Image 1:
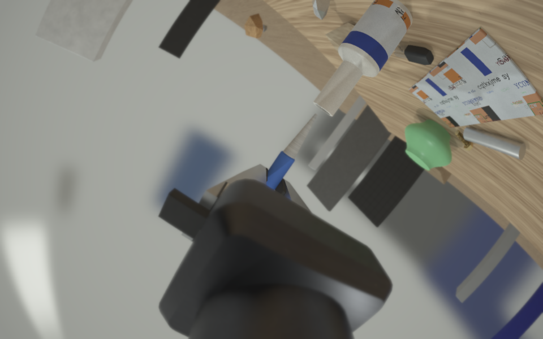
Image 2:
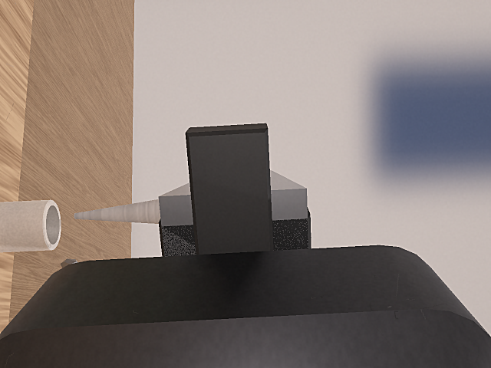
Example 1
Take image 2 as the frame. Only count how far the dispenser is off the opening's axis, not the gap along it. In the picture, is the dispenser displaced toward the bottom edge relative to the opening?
No
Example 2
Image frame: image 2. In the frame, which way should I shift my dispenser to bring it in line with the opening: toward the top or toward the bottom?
bottom
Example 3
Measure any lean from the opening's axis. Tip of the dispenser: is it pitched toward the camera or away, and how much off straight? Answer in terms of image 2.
Away, 3°
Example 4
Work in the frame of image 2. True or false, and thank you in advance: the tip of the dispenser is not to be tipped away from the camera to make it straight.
True
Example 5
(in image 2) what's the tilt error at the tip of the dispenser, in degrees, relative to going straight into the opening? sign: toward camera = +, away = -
-3°
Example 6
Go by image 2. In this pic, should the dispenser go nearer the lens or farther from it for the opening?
Nearer
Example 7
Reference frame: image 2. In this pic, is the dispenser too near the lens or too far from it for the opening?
Too far
